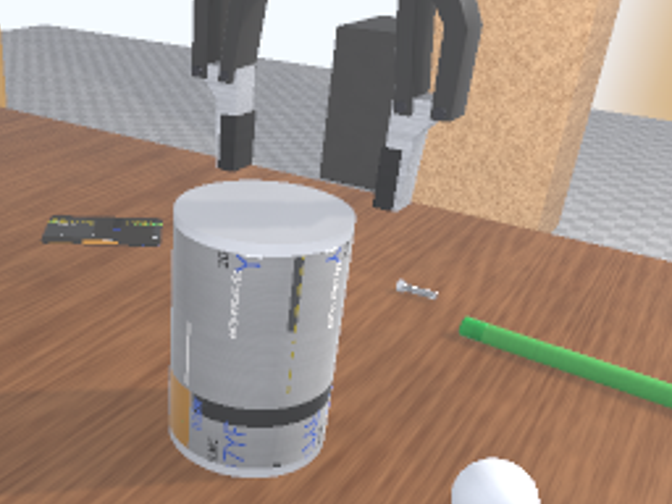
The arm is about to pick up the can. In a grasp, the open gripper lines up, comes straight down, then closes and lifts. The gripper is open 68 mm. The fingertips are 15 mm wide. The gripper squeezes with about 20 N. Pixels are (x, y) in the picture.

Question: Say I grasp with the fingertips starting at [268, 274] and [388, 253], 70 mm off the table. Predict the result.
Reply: A finger hits the can on the way in.
